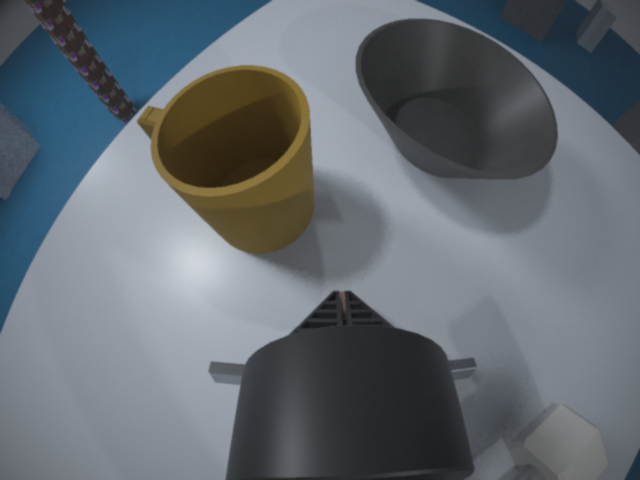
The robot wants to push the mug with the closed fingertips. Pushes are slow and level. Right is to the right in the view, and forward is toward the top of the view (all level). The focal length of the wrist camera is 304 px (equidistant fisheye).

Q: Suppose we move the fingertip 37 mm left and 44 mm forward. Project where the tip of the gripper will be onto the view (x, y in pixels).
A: (272, 215)

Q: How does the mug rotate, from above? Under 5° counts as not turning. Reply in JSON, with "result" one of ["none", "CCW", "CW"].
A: {"result": "none"}

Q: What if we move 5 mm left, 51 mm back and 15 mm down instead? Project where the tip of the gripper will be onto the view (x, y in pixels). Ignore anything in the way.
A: (331, 386)

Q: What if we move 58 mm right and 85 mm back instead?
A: (446, 440)

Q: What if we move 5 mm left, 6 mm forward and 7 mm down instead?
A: (331, 286)

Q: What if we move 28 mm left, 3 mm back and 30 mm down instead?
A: (293, 304)

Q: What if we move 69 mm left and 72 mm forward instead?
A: (224, 172)

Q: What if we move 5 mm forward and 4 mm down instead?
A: (341, 286)
